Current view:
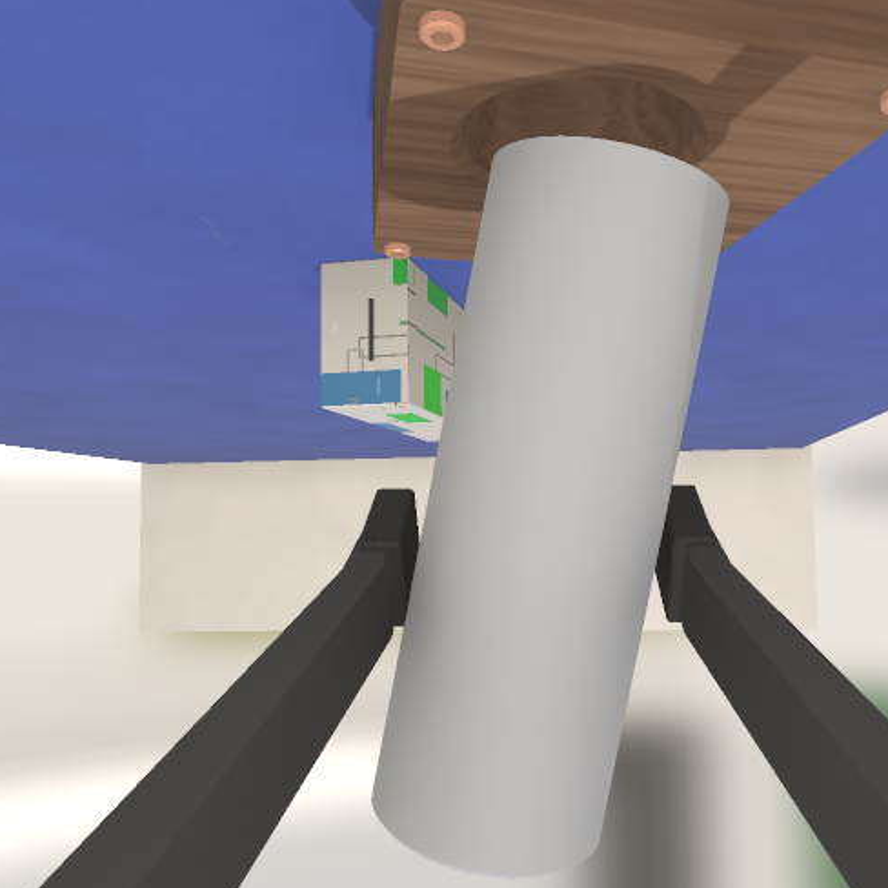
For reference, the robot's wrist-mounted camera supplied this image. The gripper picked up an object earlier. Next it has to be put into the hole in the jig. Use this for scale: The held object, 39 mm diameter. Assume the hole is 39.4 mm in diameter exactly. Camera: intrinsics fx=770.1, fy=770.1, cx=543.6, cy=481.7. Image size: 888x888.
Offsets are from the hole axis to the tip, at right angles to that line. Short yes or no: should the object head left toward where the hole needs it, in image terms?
Yes

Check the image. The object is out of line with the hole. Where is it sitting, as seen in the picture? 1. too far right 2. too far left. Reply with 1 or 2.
1

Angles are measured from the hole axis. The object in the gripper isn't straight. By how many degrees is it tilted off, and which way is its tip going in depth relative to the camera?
5°, tip toward the camera

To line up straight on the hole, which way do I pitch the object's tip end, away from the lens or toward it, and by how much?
Away from the lens, 5°

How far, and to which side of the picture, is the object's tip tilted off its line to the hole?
12° to the right

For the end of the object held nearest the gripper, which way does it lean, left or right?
left

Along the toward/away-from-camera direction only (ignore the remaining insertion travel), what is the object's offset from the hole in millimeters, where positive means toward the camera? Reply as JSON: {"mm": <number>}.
{"mm": 4.4}
